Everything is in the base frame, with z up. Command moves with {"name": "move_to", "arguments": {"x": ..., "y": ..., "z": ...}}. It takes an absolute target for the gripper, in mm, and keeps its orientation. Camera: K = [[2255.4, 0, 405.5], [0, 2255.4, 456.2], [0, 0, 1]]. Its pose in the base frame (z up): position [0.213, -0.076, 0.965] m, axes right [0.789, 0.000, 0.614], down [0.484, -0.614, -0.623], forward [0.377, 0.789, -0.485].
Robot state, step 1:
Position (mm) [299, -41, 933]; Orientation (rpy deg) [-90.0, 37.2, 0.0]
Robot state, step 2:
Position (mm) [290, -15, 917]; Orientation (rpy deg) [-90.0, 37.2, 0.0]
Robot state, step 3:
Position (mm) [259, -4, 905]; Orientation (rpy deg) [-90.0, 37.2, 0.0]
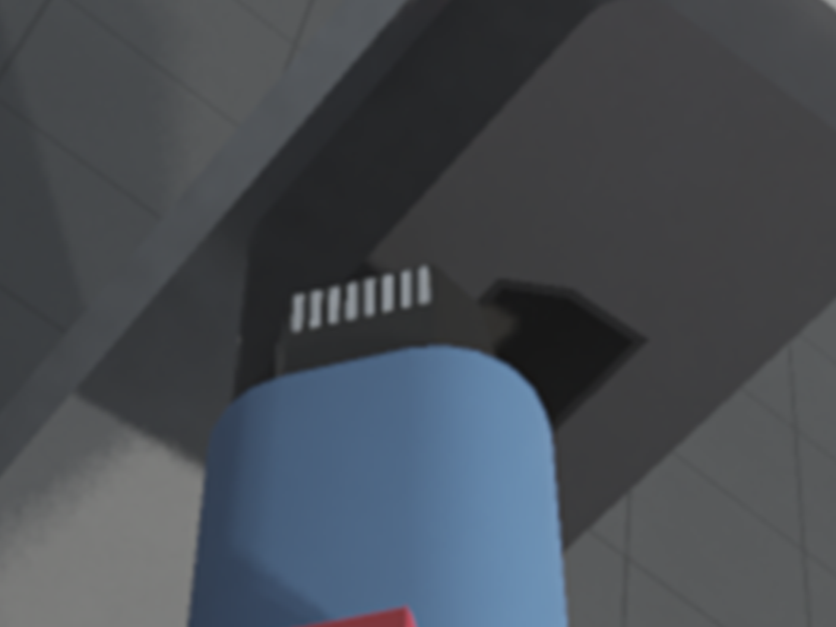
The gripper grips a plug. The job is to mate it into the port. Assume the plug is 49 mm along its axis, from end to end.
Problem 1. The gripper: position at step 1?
[299, -41, 933]
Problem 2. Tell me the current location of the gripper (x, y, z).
[259, -4, 905]
